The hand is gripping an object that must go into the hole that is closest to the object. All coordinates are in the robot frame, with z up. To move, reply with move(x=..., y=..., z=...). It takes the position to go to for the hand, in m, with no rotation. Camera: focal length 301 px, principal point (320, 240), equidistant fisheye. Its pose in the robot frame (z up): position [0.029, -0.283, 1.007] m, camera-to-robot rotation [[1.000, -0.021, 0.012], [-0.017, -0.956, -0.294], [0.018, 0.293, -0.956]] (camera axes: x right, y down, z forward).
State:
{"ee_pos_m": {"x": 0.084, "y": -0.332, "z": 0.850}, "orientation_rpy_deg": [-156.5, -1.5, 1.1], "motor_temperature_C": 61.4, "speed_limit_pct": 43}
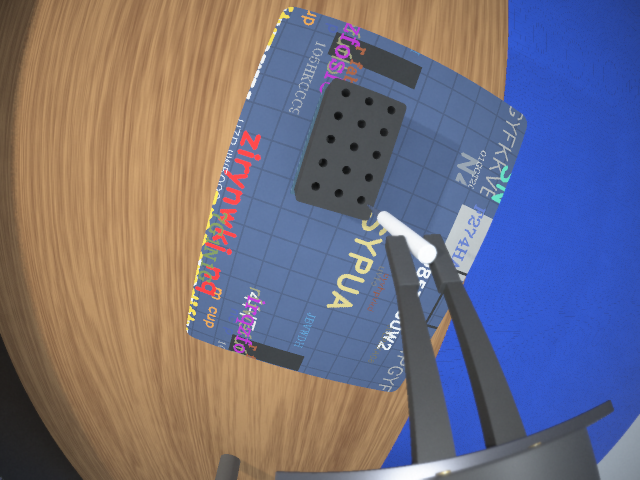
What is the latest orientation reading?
[-156.5, -1.5, 1.1]
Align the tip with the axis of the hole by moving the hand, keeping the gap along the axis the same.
move(x=0.084, y=-0.333, z=0.850)
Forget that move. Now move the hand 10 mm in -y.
move(x=0.084, y=-0.342, z=0.850)
